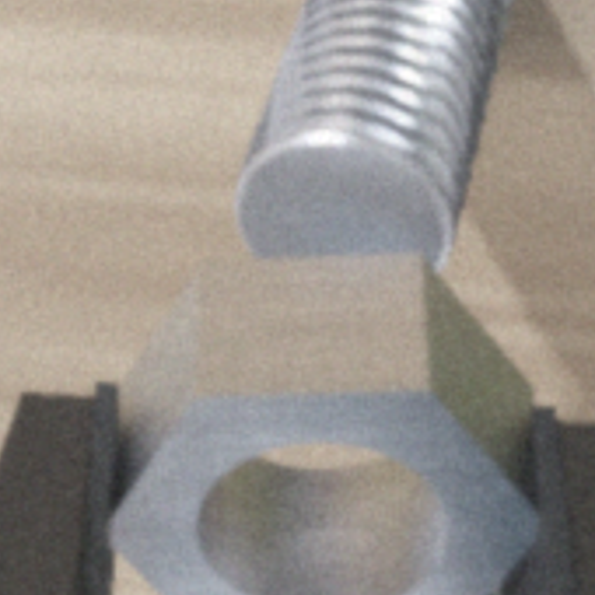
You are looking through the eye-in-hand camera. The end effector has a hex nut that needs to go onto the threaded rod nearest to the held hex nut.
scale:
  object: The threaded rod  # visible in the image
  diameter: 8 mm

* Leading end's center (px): (320, 386)
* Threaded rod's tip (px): (340, 226)
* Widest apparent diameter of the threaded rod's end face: 221 px
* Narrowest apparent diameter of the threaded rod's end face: 168 px
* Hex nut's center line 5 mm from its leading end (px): (321, 491)
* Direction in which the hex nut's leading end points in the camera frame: [0.07, -0.62, 0.78]
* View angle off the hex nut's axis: 45°
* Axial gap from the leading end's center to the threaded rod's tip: 0.0024 m
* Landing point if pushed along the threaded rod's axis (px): (333, 342)
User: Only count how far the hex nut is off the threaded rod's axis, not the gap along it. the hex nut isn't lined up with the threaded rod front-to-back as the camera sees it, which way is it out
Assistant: back, away from the camera
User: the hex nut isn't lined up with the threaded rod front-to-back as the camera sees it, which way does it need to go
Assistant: forward, toward the camera
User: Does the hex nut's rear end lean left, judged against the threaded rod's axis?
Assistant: No
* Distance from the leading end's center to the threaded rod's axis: 0.0054 m
